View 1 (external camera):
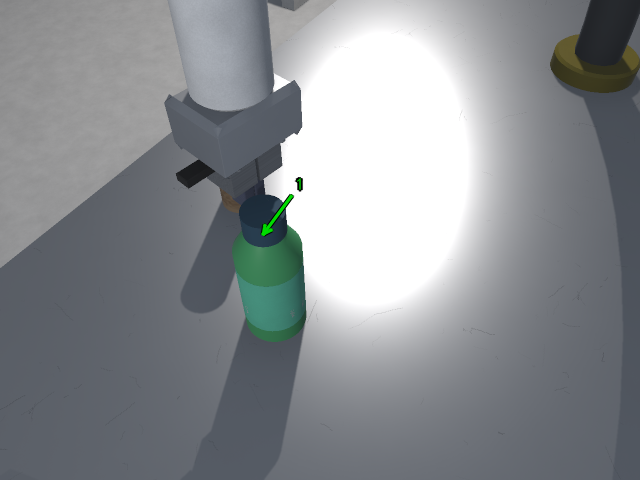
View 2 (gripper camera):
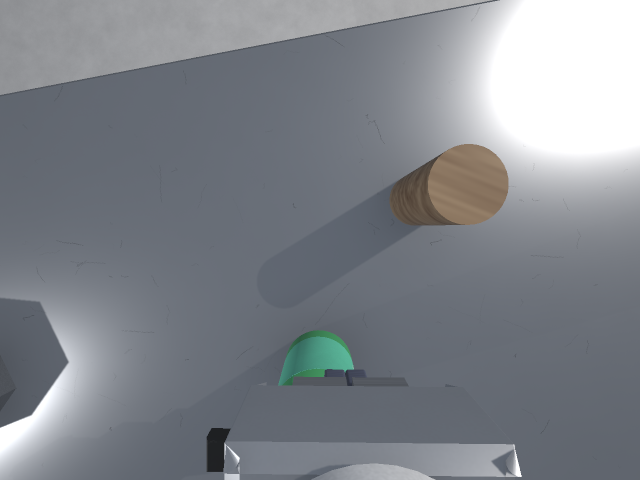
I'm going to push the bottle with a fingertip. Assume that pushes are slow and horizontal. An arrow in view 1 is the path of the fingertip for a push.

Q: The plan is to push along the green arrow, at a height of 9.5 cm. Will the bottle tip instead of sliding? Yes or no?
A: Yes
